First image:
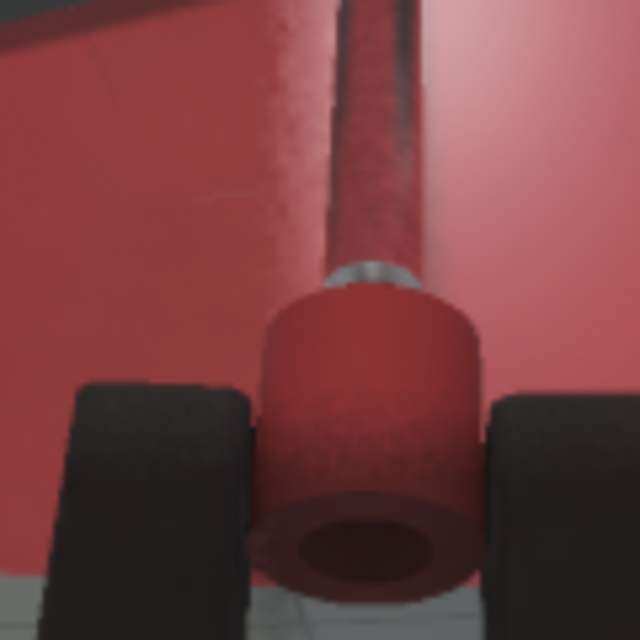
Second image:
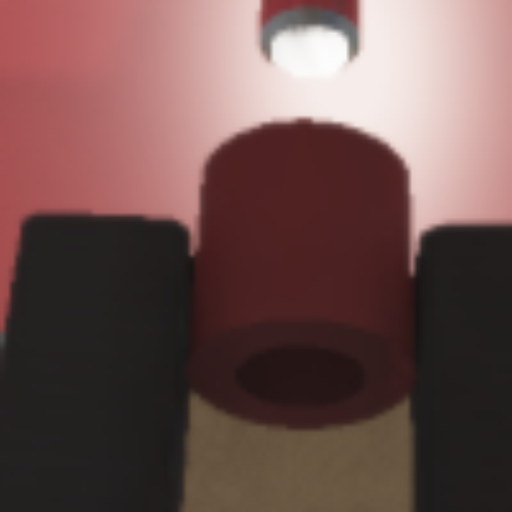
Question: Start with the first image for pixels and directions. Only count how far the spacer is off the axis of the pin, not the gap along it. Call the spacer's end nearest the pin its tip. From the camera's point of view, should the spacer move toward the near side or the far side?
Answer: Toward the far side.
